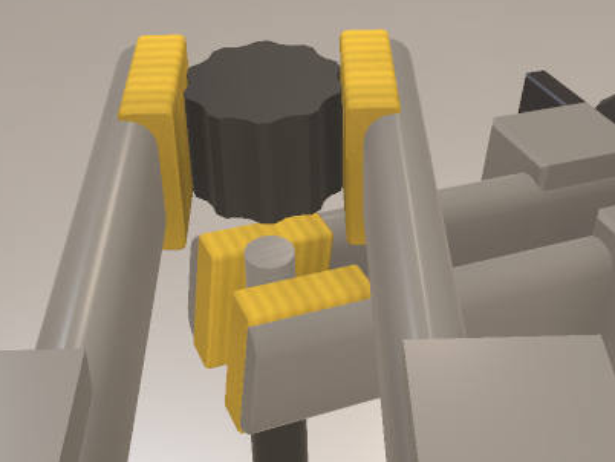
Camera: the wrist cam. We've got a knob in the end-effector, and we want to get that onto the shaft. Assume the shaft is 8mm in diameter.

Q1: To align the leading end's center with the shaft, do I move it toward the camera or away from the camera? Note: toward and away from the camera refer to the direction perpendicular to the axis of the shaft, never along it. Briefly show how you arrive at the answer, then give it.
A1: Leading end at (268, 176), shaft at (269, 251)
Gap along the axis ≈ 11.2 mm
Pushed straight on, it lands at (271, 232)
Its miss has a component of 19.2 px away from the camera
Scale that way ≈ 3.99 px/mm
Offset = 19.2 / 3.99 = 4.8 mm
Final answer: toward
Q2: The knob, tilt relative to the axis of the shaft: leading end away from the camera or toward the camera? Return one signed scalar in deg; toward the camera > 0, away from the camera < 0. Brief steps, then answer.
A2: If it were straight, the knob would be seen about 54° from end-on
It's seen about 54° from end-on
Its tail end leans 54 - 54 = 0°
Final answer: 0
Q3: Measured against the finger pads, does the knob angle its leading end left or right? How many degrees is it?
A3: 0 degrees
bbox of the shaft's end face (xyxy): [244, 235, 294, 268]
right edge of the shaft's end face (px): (294, 250)
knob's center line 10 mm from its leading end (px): (265, 122)
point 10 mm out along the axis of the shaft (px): (266, 201)
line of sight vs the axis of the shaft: 50 degrees
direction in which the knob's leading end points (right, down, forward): [0.02, 0.86, 0.51]
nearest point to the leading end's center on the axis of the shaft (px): (266, 194)
